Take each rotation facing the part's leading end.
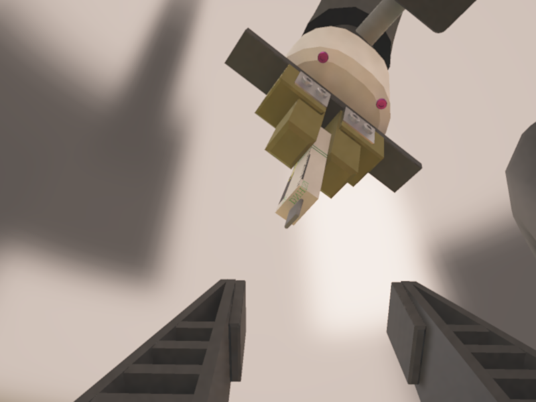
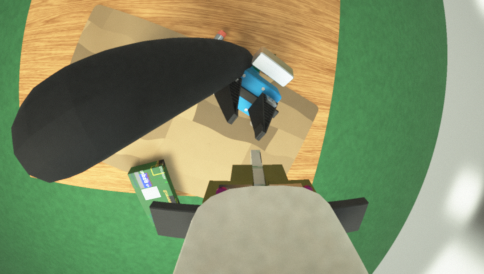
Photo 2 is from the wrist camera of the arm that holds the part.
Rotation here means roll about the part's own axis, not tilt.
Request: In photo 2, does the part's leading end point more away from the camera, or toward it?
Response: Away
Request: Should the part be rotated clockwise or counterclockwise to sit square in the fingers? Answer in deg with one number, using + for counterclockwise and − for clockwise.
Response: -1
